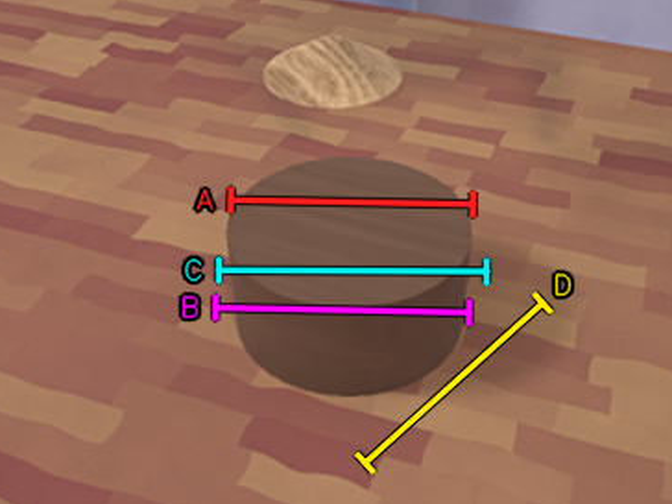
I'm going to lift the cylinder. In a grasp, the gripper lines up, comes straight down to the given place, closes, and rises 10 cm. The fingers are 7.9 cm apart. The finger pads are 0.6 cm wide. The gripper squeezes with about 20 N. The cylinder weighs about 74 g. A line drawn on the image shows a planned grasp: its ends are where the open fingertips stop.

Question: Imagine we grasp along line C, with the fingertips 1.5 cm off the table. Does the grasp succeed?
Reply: Yes
